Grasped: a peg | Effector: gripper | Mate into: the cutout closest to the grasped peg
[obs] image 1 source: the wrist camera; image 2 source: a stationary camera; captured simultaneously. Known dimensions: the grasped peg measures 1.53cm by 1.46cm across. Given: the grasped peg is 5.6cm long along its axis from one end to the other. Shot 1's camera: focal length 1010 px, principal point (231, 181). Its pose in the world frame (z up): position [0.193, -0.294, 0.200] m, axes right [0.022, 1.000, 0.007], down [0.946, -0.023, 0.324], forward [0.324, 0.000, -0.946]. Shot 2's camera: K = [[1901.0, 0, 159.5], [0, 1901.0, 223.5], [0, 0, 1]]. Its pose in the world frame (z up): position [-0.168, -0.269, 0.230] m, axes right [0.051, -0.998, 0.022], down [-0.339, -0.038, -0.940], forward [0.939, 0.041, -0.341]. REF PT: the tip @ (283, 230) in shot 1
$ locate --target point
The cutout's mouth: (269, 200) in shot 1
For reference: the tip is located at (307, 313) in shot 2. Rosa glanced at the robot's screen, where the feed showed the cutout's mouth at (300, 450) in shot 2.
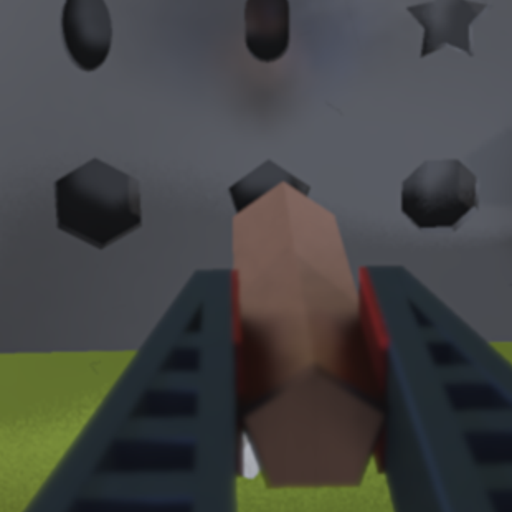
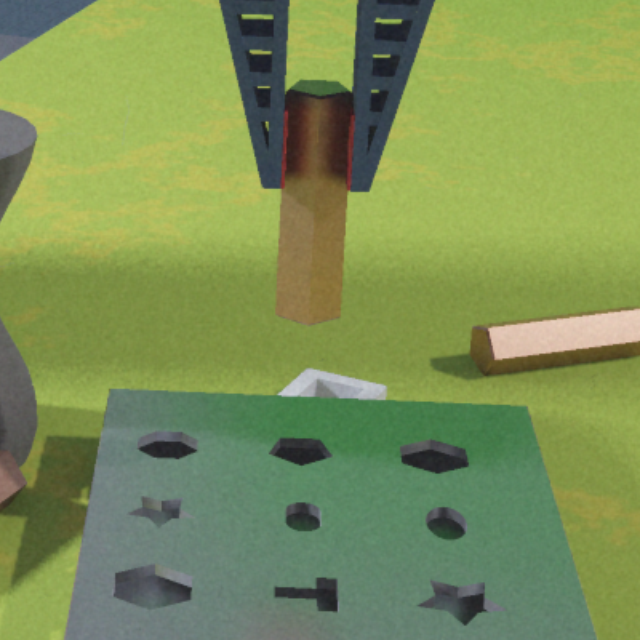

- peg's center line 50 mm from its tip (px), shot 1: (309, 405)
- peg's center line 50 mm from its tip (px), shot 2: (318, 111)
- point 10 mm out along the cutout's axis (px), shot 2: (302, 414)
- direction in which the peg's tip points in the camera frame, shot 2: [-0.02, 0.94, 0.34]
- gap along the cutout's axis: 41.1 mm
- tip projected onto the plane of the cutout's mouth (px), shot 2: (299, 469)
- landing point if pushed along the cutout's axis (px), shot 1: (271, 150)

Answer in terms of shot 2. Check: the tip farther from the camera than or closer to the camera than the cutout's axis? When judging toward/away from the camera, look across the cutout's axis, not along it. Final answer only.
closer

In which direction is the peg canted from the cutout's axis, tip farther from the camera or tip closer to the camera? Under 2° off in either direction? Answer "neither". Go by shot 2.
neither
